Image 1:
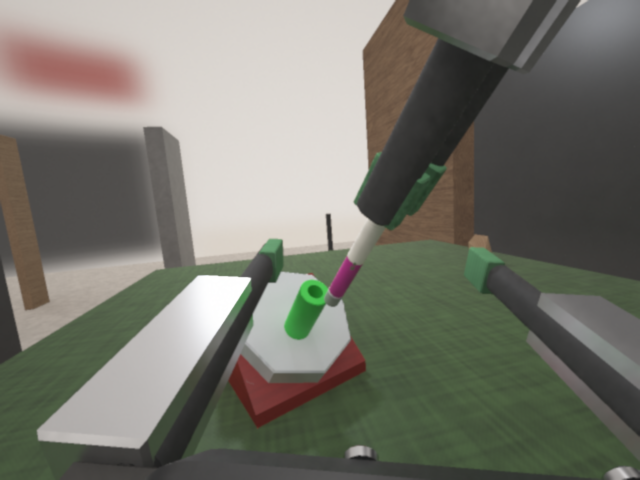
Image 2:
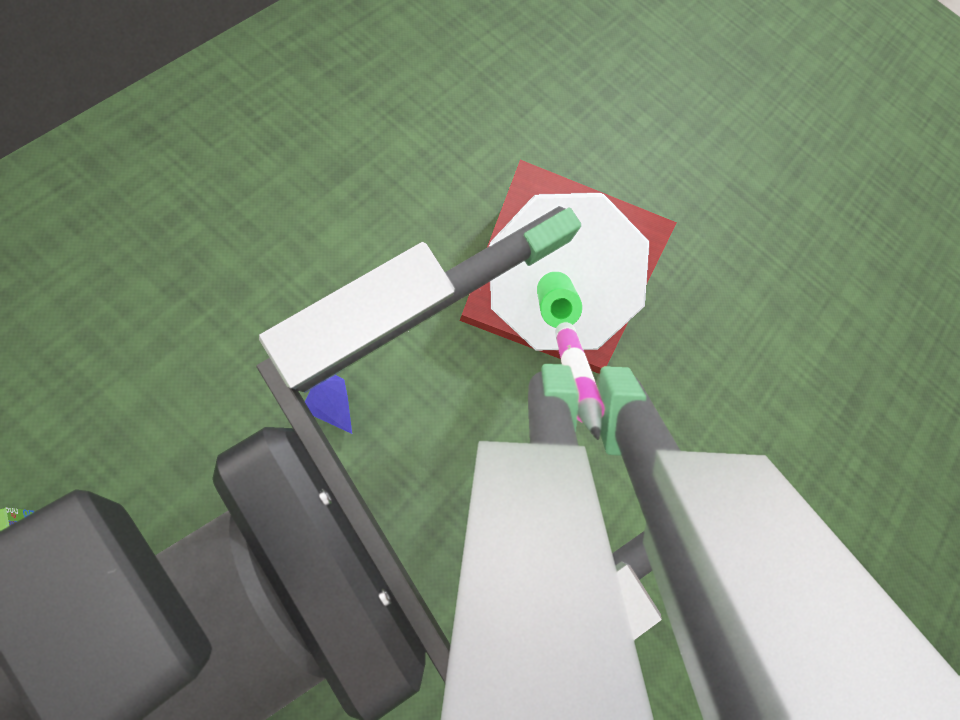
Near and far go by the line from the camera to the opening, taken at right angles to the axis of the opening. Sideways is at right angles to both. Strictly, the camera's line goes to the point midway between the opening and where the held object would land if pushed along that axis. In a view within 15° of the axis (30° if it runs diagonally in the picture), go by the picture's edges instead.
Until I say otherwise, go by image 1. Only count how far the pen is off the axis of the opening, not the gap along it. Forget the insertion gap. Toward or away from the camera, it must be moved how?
Away from the camera
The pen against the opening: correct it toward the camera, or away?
away
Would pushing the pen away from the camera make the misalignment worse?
No
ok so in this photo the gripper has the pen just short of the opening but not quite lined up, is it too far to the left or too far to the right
too far to the right
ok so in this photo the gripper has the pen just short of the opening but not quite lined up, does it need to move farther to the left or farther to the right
farther to the left
